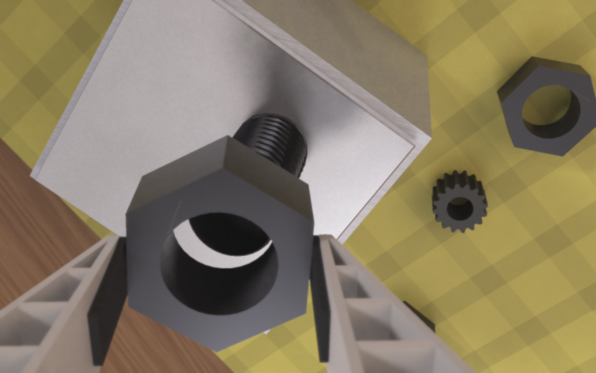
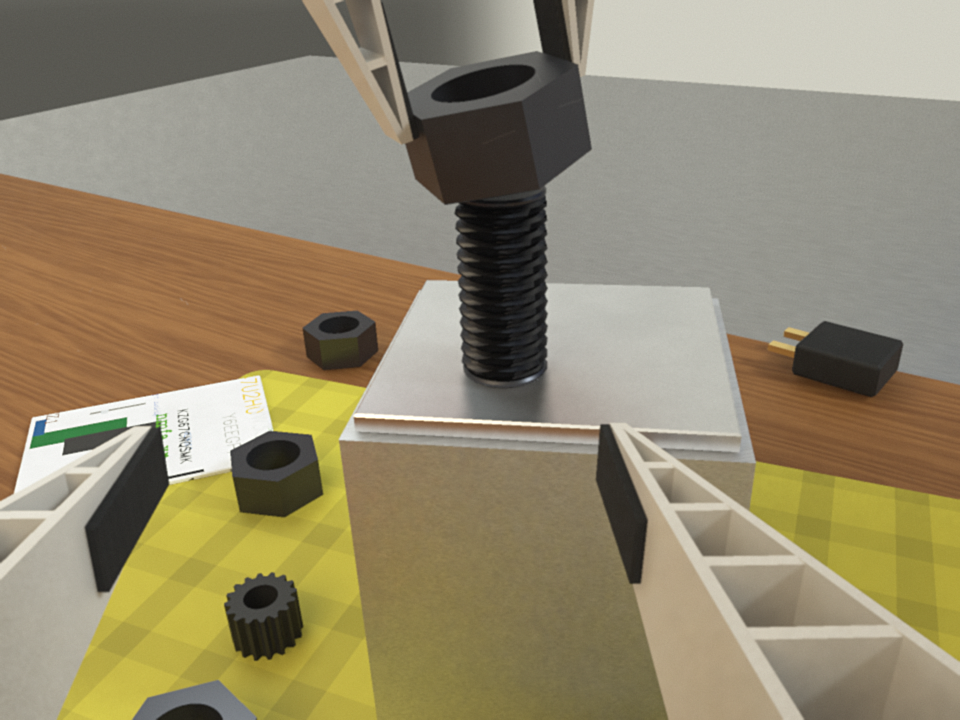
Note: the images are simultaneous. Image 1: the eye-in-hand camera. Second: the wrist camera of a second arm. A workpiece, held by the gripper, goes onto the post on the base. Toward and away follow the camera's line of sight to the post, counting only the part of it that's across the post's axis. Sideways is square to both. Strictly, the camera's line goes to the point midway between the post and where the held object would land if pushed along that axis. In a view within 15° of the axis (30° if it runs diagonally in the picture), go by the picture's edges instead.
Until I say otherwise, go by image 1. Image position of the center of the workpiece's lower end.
[224, 222]
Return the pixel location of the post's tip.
[230, 216]
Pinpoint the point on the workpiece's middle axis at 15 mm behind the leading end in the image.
[220, 253]
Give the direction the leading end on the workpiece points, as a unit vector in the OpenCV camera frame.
[-0.04, -0.39, 0.92]
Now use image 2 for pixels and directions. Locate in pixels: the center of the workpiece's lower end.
[501, 165]
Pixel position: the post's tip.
[500, 187]
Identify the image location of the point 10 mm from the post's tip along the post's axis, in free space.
[499, 147]
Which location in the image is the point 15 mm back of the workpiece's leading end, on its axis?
[488, 105]
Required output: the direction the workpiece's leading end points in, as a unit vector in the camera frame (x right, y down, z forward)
[0.23, 0.82, 0.53]
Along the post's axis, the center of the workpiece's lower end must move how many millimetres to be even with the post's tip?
5.7 mm
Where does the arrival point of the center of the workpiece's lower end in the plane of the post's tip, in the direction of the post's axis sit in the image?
[502, 188]
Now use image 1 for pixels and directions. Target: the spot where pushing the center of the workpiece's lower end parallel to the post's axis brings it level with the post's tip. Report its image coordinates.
[230, 212]
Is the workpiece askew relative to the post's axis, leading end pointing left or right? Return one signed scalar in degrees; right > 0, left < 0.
-10.5
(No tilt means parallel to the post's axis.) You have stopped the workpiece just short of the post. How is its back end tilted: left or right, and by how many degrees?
Right, 10.5°
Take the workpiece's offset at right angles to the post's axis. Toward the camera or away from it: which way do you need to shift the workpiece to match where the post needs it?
Away
